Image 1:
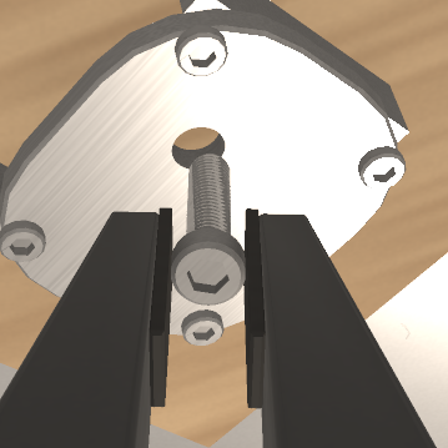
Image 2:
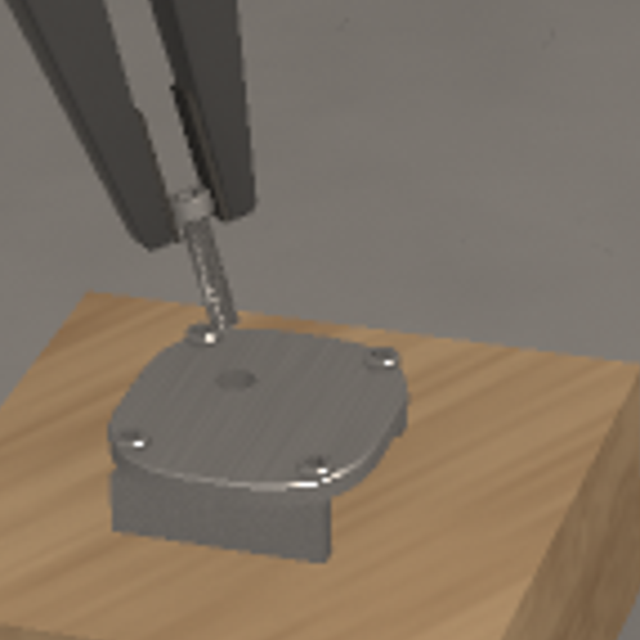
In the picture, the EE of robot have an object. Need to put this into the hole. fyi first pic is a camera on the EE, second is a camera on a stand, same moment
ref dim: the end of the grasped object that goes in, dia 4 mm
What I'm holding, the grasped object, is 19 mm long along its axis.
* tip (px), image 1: (209, 171)
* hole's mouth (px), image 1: (198, 148)
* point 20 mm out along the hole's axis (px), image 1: (231, 290)
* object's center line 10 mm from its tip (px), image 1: (208, 222)
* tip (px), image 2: (226, 325)
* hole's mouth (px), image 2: (236, 380)
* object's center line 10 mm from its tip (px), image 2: (205, 257)
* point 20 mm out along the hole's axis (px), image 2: (229, 247)
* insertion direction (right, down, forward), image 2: [0.09, 0.90, 0.44]
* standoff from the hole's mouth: 7 mm
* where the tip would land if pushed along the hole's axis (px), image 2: (228, 370)
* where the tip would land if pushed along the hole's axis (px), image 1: (198, 126)
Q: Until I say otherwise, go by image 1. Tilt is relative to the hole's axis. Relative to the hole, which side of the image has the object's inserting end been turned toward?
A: Right
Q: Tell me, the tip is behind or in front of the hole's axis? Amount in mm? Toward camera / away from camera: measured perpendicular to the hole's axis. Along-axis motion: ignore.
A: 3 mm in front
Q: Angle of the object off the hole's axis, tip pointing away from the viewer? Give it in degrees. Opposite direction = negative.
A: +15
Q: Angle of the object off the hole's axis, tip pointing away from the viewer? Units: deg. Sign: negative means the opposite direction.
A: +15
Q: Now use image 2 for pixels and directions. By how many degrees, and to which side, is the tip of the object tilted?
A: 13° to the right
